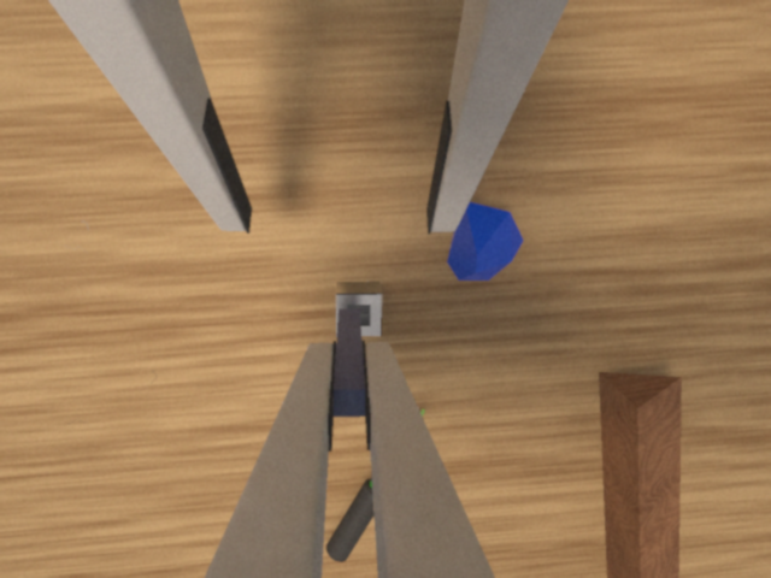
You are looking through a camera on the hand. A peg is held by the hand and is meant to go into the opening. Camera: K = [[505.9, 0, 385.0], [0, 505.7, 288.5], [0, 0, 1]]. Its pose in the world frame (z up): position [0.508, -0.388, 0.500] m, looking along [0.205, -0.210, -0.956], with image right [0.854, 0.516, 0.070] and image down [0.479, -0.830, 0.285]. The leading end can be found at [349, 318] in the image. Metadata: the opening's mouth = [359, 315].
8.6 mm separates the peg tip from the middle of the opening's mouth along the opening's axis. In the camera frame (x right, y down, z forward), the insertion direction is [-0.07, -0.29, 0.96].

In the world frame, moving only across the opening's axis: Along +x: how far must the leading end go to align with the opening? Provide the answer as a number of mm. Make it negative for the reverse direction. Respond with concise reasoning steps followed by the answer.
Move right ≈ 3.6 mm, along [0.85, 0.53, 0.00]
Move to the far side ≈ 2.1 mm, along [0.53, -0.85, 0.00]
x: 3.6 × 0.85 + 2.1 × 0.53 = 4.2 mm
Final answer: 4.2

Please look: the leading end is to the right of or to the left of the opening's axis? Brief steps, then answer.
Leading end at [349, 318], opening at [359, 315]
Gap along the axis ≈ 8.6 mm
Pushed straight in, it lands at [349, 310]
Its miss has a component of 9.7 px left
Scale that way ≈ 2.72 px/mm
Offset = 9.7 / 2.72 = 3.6 mm
Final answer: left

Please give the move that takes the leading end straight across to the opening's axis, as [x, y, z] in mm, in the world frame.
[4.2, 0.1, 0.0]

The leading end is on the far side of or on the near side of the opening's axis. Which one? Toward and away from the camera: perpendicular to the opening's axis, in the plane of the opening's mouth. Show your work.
Leading end at [349, 318], opening at [359, 315]
Gap along the axis ≈ 8.6 mm
Pushed straight in, it lands at [349, 310]
Its miss has a component of 5.5 px to the near side
Scale that way ≈ 2.56 px/mm
Offset = 5.5 / 2.56 = 2.1 mm
Final answer: near side

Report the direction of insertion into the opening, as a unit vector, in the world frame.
[0.00, 0.00, -1.00]

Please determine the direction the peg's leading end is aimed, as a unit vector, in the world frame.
[0.00, 0.00, -1.00]
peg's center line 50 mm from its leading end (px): [349, 385]
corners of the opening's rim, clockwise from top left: [347, 304], [370, 304], [370, 326], [347, 326]
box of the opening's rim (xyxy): [347, 304, 370, 326]
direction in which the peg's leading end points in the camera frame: [-0.07, -0.29, 0.95]
